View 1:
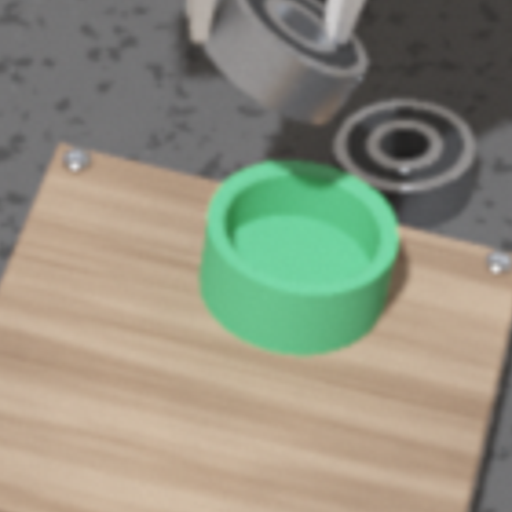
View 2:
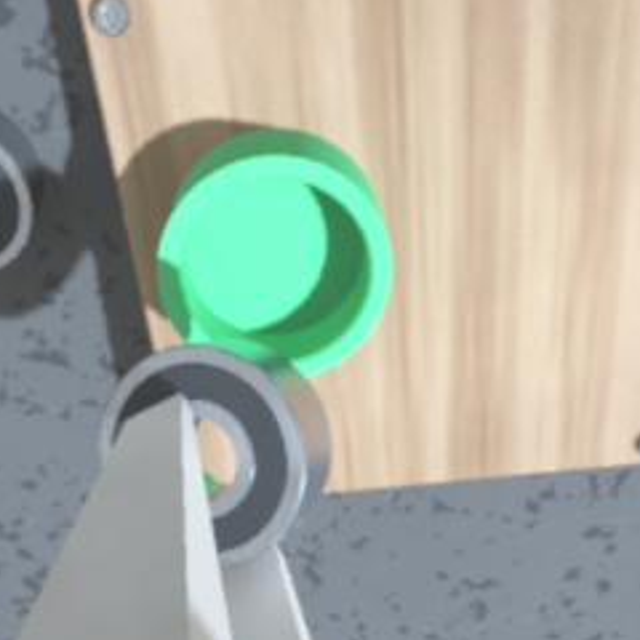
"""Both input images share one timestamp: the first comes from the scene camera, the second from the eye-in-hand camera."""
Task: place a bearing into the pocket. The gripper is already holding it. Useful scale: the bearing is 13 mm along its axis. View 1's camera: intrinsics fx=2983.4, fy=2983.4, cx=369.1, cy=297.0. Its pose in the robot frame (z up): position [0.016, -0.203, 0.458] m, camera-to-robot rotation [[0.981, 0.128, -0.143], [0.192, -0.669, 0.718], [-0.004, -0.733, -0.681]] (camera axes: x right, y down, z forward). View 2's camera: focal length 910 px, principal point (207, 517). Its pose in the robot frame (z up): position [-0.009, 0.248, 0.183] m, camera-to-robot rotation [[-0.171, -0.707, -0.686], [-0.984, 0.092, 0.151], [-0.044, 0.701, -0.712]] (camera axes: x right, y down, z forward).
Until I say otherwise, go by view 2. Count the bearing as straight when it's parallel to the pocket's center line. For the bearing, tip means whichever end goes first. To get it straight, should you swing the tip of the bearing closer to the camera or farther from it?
closer

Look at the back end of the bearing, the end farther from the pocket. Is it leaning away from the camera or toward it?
Toward it

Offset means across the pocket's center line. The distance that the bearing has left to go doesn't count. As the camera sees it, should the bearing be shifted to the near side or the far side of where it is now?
the near side

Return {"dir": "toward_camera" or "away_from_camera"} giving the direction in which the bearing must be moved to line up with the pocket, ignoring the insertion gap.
{"dir": "toward_camera"}
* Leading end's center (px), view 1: (268, 71)
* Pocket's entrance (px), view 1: (303, 226)
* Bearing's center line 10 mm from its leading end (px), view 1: (294, 34)
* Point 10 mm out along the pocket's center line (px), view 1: (309, 191)
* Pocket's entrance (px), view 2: (273, 277)
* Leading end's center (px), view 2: (230, 445)
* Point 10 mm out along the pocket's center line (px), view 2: (272, 299)
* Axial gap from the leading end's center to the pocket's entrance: 33 mm
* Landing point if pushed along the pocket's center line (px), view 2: (239, 352)
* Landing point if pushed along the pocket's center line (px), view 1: (249, 187)

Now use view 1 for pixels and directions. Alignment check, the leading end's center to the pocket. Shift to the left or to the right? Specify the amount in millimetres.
13 mm right

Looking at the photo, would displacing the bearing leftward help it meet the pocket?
No
